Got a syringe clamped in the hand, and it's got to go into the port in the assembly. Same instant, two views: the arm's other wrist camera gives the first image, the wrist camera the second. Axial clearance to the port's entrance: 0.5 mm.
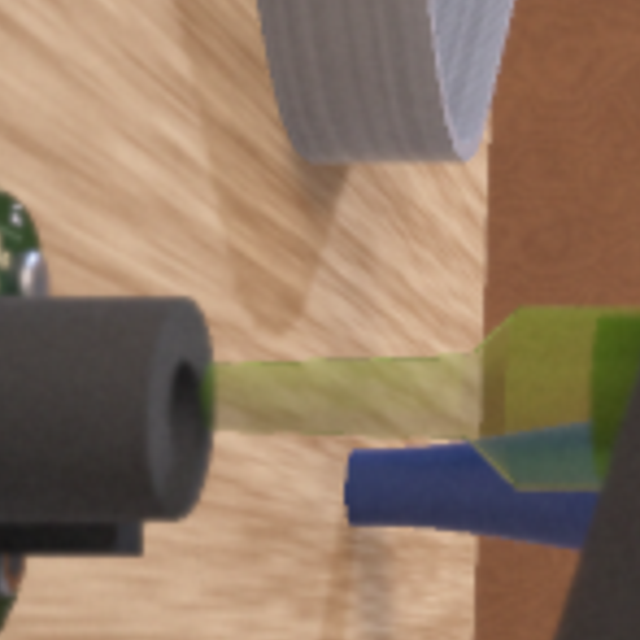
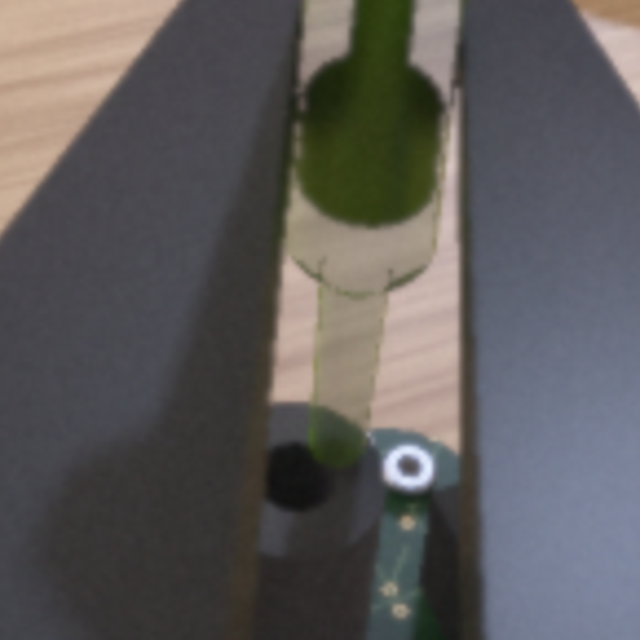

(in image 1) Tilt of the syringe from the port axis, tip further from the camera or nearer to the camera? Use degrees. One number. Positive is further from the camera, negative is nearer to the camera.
1
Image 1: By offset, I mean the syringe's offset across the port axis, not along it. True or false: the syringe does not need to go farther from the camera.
True
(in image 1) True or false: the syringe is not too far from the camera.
False
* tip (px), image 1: [212, 397]
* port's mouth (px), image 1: [183, 408]
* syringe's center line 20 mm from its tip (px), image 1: [556, 397]
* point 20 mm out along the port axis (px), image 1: [540, 405]
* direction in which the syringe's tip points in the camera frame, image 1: [-1.00, 0.00, 0.01]
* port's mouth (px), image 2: [295, 476]
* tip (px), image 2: [337, 443]
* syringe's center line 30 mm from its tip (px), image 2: [376, 80]
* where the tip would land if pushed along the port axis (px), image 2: [336, 449]
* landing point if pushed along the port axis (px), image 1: [203, 397]
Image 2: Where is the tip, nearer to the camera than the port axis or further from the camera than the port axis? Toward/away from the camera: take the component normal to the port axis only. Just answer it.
further
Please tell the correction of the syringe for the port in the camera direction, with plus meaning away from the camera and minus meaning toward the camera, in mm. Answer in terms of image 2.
-2.6 mm
